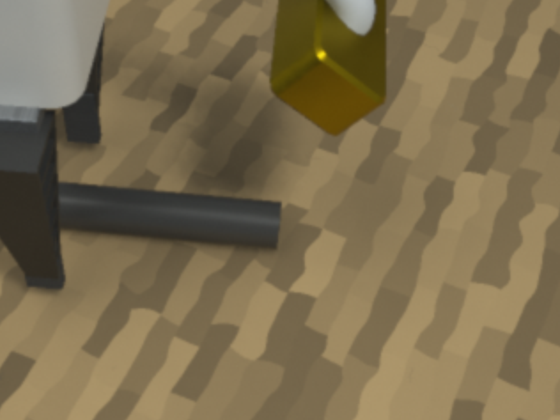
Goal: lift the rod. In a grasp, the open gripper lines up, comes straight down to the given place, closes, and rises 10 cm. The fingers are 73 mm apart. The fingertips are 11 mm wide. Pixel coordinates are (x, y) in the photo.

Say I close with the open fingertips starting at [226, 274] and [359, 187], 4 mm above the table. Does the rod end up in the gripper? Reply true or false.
false
